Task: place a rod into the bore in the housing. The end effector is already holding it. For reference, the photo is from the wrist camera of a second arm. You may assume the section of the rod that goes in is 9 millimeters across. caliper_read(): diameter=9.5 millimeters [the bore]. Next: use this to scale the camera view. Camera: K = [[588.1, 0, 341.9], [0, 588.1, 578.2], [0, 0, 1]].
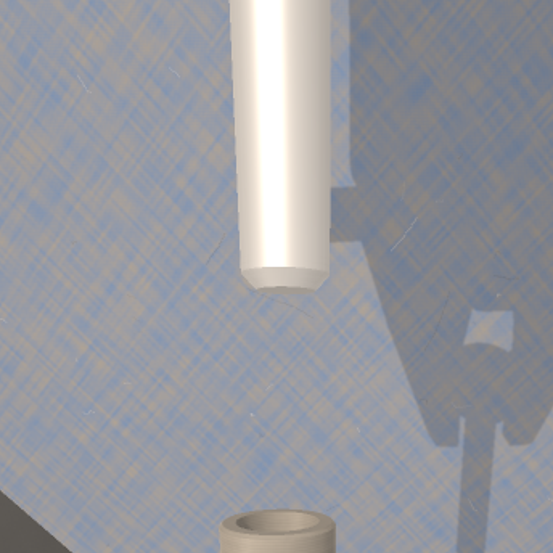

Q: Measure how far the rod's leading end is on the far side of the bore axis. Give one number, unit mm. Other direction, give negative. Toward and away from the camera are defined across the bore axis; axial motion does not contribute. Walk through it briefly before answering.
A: Tip at [286, 290], bore at [277, 521]
Gap along the axis ≈ 23.9 mm
Pushed straight in, it lands at [292, 517]
Its miss has a component of 2.7 px further from the camera
Scale that way ≈ 2.04 px/mm
Offset = 2.7 / 2.04 = 1.3 mm
So: 1.3
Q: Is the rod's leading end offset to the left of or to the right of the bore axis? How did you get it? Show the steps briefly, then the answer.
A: Tip at [286, 290], bore at [277, 521]
Gap along the axis ≈ 23.9 mm
Pushed straight in, it lands at [292, 517]
Its miss has a component of 14.9 px to the right
Scale that way ≈ 8.72 px/mm
Offset = 14.9 / 8.72 = 1.7 mm
So: Right
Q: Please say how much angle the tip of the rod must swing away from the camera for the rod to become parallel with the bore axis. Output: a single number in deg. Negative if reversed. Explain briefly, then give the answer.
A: If it were straight, the rod would be seen about 97° from end-on
It's seen about 97° from end-on
Its back end leans 97 - 97 = 0°
So: 0
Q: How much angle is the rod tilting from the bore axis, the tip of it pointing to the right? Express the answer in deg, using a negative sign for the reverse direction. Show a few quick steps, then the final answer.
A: Tip at [286, 290]
20 mm back along its center line: [281, 49]
If it were straight, that would be at [279, 49]
The difference has a component of 2.1 px to the right
At about 10.97 px/mm, that's 2.1 / 10.97 = 0.2 mm
Its back end leans asin(0.2 / 20) = 1° that way, so its tip points to the left
So: -1
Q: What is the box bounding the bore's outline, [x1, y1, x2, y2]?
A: [235, 511, 319, 531]
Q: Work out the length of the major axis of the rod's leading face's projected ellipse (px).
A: 58 px
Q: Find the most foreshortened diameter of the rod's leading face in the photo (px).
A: 8 px
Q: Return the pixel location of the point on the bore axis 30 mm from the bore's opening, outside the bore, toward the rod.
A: [266, 219]
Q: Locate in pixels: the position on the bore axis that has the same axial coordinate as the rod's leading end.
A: [269, 288]
